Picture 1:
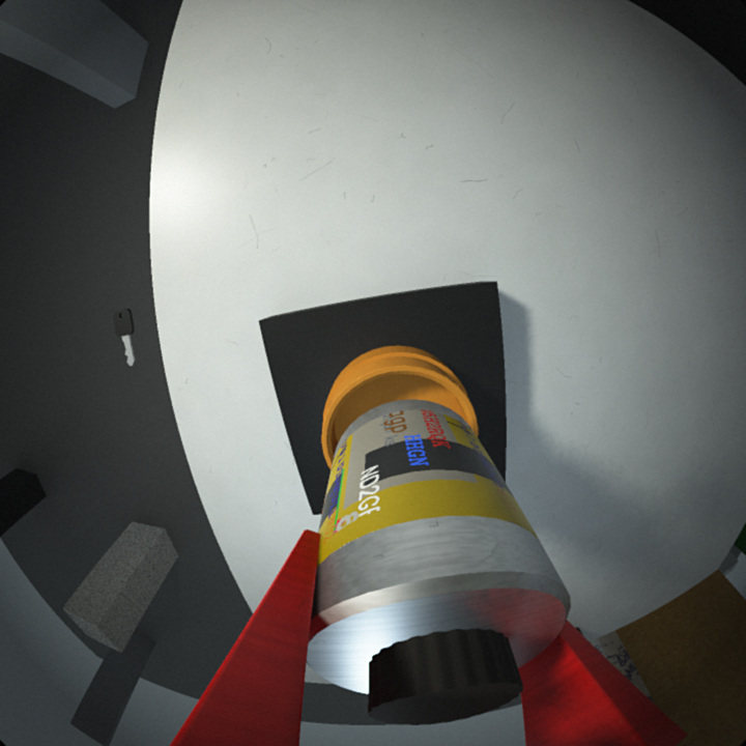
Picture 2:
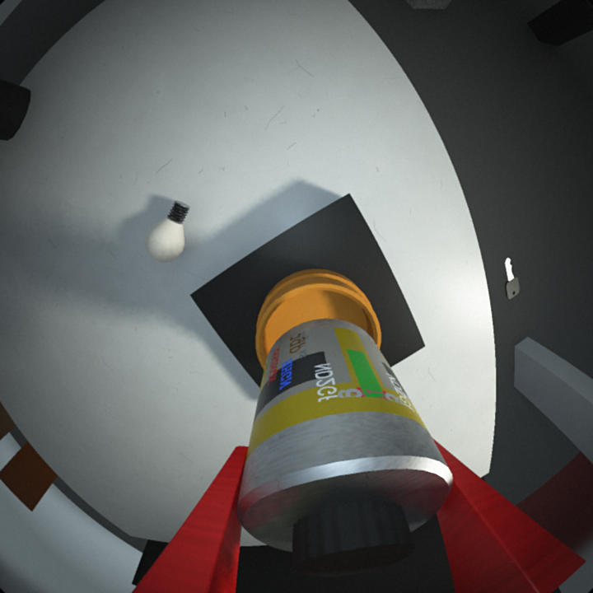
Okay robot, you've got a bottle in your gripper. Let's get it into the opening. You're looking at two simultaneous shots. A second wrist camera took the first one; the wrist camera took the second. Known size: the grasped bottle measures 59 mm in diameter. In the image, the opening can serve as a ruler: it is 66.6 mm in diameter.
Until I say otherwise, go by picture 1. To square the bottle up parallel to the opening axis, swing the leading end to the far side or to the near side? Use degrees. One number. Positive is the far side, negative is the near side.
0.0
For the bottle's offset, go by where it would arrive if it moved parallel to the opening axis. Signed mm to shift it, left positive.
1 mm
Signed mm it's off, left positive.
-1 mm
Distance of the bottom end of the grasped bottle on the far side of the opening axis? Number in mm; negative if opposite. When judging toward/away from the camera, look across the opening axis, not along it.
-2
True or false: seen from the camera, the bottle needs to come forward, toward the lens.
False
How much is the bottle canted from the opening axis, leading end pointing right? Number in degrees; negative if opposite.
0.0
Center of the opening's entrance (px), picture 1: [401, 443]
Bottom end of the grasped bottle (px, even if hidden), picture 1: [407, 466]
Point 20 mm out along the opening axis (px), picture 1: [405, 465]
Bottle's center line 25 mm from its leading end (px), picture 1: [414, 504]
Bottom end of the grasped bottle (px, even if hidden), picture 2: [323, 371]
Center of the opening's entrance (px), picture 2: [319, 346]
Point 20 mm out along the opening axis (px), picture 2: [322, 363]
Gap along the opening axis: 24 mm
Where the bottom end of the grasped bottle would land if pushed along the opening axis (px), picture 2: [319, 349]
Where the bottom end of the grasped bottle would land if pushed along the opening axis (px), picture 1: [402, 438]
